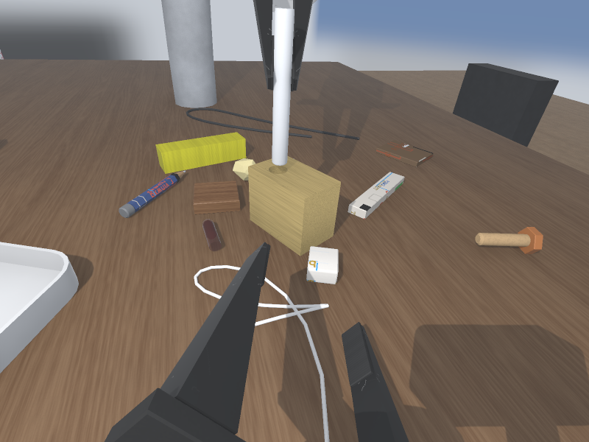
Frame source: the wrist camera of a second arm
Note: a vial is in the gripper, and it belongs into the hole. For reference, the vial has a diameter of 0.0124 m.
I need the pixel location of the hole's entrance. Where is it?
(278, 169)
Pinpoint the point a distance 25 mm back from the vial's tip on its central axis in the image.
(280, 132)
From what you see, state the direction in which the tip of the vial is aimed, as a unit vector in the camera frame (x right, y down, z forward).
[-0.07, 0.82, 0.57]
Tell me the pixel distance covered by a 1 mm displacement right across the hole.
1.2
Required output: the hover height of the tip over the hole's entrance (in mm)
6 mm
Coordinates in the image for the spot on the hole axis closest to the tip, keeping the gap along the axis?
(278, 162)
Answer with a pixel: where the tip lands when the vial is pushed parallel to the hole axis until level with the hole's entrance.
(279, 169)
